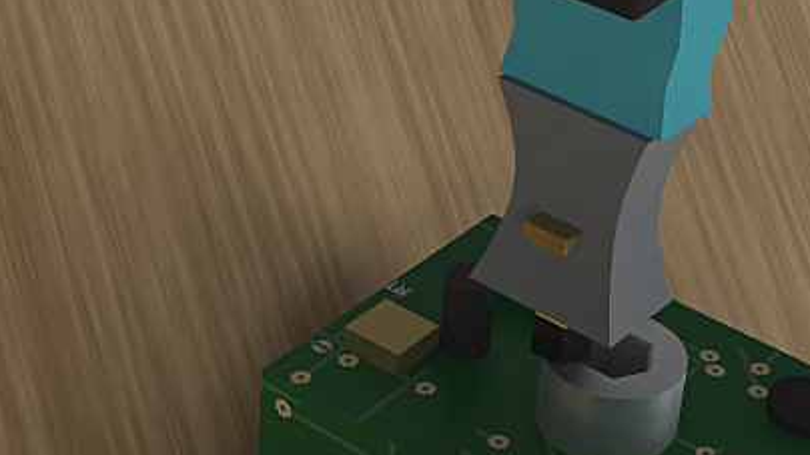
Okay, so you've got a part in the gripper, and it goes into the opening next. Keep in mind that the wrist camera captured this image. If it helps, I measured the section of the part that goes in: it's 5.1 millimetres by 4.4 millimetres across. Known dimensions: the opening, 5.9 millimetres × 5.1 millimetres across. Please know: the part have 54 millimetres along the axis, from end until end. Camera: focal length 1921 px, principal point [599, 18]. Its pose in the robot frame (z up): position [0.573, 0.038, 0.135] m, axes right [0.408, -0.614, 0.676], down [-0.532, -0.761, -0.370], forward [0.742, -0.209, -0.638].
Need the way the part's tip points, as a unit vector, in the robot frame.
[-0.24, -0.68, -0.70]
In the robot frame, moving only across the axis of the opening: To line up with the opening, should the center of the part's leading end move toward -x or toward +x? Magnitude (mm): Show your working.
Move to the right ≈ 4.2 mm, along [0.32, -0.71, 0.63]
Move further from the camera ≈ 0.6 mm, along [0.93, 0.11, -0.35]
x: 4.2 × 0.32 + 0.6 × 0.93 = 1.9 mm
=> +x, 1.9 mm
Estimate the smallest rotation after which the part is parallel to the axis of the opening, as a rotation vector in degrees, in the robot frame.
[-1, -2, 2]
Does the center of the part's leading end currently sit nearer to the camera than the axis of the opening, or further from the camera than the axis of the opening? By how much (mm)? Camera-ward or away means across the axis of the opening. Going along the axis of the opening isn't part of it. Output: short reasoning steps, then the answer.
Tip at [560, 346], opening at [615, 352]
Gap along the axis ≈ 0.3 mm
Pushed straight in, it lands at [559, 350]
Its miss has a component of 5.0 px nearer to the camera
Scale that way ≈ 8.0 px/mm
Offset = 5.0 / 8.0 = 0.6 mm
=> nearer, 0.6 mm
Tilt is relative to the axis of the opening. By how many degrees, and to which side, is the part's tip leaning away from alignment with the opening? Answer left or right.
2 degrees, left
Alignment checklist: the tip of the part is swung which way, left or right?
left
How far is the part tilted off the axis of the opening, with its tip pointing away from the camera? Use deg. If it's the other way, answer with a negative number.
-3
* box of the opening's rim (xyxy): [581, 330, 649, 375]
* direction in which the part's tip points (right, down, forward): [-0.15, 0.90, 0.41]
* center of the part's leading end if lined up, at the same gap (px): [616, 349]
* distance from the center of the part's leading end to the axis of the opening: 4.3 mm
